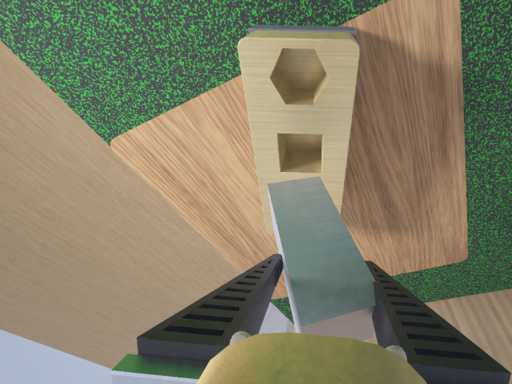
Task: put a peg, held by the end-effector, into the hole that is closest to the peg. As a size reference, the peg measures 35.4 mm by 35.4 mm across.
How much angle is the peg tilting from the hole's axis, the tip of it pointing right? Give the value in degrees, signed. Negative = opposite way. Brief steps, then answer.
Tip at [294, 200]
50 mm back along its center line: [314, 255]
If it were straight, that would be at [287, 258]
The difference has a component of 26.3 px right
At about 1.8 px/mm, that's 26.3 / 1.8 = 14.6 mm
Its back end leans asin(14.6 / 50) = 17° that way, so its tip points left
Answer: -17

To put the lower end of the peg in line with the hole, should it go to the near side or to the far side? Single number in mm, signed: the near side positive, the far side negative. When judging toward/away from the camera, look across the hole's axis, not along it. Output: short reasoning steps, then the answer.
Tip at [294, 200], hole at [300, 154]
Gap along the axis ≈ 68.3 mm
Pushed straight in, it lands at [300, 152]
Its miss has a component of 1.9 px to the near side
Scale that way ≈ 0.96 px/mm
Offset = 1.9 / 0.96 = 2.0 mm
Answer: -2.0

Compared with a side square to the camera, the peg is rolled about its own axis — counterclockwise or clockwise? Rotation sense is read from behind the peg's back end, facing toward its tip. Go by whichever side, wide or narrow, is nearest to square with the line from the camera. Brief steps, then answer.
Across its tip, its midline runs from [269, 204] to [318, 196]
Square to the camera, that would run from [271, 208] to [318, 192]
So it's rolled about 13° clockwise
Answer: Clockwise
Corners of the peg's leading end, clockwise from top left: [267, 183], [319, 176], [318, 214], [272, 222]
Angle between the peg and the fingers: 36°
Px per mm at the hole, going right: 1.1
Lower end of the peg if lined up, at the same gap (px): [294, 202]
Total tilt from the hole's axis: 17°
